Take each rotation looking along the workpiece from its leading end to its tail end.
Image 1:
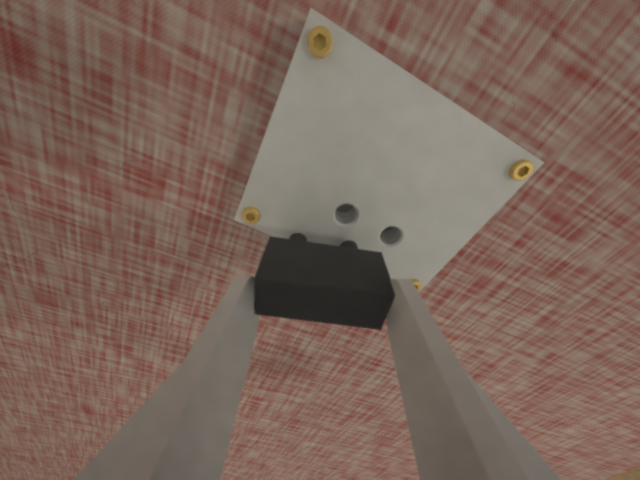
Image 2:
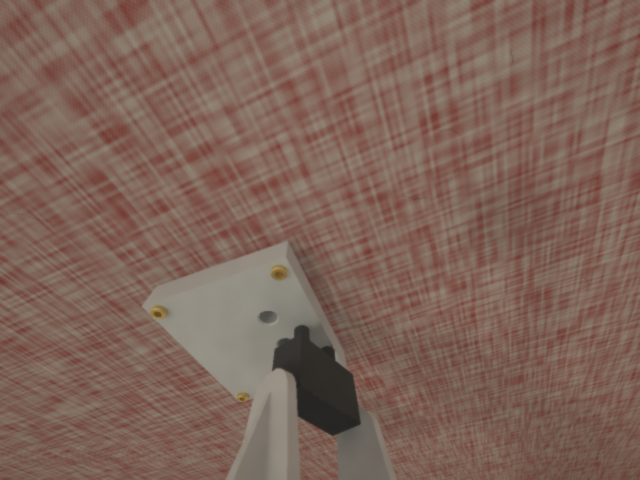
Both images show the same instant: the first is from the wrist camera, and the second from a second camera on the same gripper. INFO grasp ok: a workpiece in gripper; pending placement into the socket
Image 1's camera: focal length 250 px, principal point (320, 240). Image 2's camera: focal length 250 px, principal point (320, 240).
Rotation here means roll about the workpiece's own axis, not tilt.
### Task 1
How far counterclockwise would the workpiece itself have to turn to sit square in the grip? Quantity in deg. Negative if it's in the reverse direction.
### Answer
-8.7
